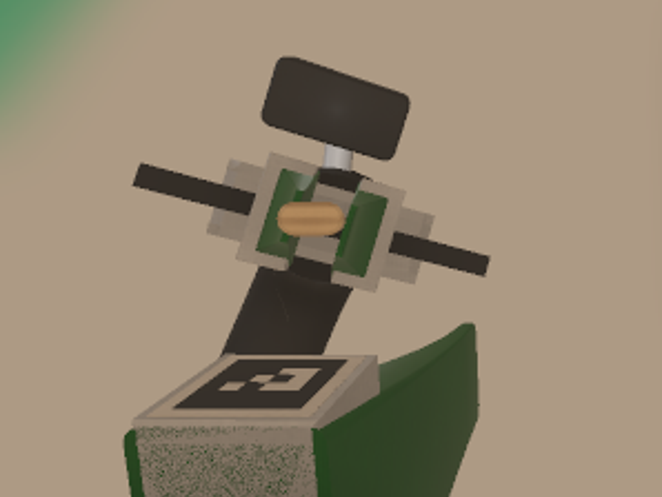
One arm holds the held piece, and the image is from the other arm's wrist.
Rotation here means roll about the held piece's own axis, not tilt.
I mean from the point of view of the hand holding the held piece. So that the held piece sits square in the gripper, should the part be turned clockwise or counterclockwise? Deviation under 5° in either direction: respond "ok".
Counterclockwise
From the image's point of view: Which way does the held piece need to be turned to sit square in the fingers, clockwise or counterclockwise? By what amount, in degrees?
Clockwise, 17°
